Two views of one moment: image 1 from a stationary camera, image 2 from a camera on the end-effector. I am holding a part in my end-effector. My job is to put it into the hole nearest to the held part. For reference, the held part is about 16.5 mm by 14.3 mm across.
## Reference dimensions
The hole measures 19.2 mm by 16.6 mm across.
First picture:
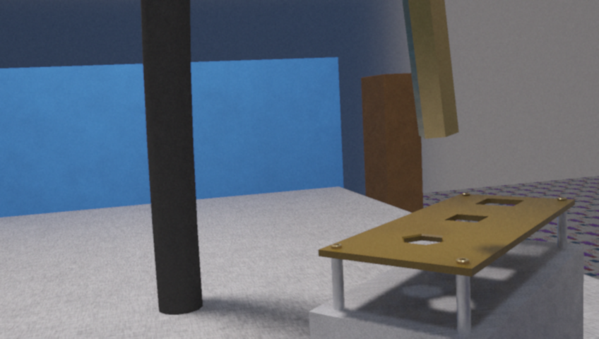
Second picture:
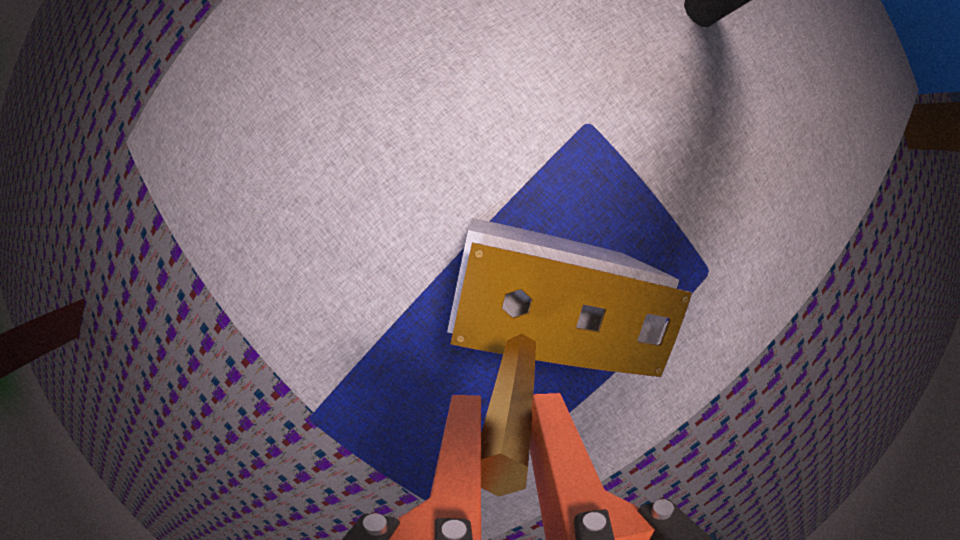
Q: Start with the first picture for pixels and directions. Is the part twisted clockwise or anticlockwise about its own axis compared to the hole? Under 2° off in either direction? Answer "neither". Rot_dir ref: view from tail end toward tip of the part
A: anticlockwise

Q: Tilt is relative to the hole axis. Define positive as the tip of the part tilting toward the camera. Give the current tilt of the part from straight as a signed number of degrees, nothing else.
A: -9

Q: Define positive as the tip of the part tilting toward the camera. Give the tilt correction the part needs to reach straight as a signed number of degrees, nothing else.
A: 9

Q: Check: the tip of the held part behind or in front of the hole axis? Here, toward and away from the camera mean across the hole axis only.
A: in front

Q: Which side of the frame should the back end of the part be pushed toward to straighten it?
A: Right
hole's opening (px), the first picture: [423, 239]
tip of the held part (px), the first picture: [438, 133]
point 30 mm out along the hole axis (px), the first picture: [421, 170]
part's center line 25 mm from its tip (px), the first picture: [431, 73]
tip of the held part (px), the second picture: [521, 348]
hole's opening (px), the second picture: [517, 304]
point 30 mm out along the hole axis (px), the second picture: [522, 322]
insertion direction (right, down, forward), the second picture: [0.00, -0.22, 0.98]
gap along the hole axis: 45 mm
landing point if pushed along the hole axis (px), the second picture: [513, 317]
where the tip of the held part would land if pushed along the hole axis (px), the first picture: [441, 241]

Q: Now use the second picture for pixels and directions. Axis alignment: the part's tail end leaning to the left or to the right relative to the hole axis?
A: left

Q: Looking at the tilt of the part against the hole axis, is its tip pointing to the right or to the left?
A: right
